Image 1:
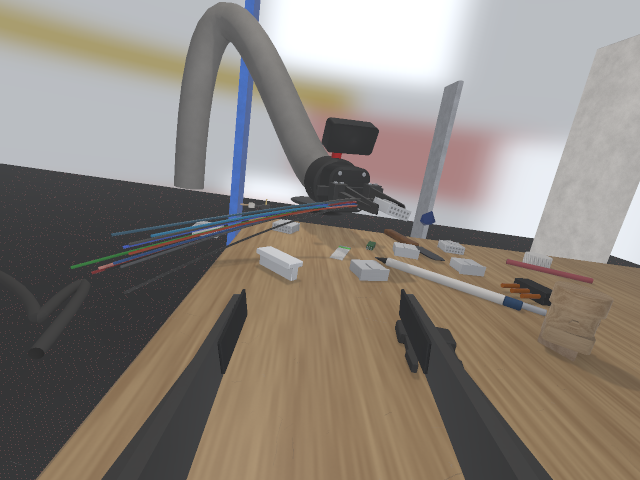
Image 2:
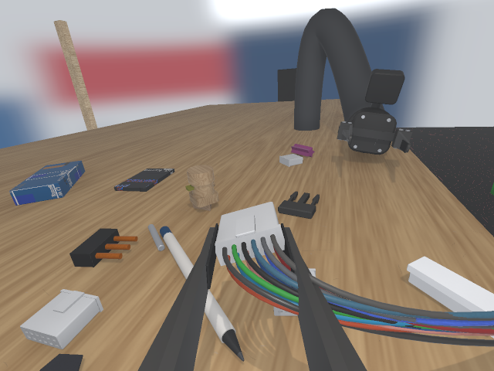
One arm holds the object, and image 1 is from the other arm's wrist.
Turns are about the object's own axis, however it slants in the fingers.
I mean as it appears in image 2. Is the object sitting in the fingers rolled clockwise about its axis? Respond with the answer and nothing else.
no
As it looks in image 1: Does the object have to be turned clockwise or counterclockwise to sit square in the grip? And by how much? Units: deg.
counterclockwise, 17 degrees
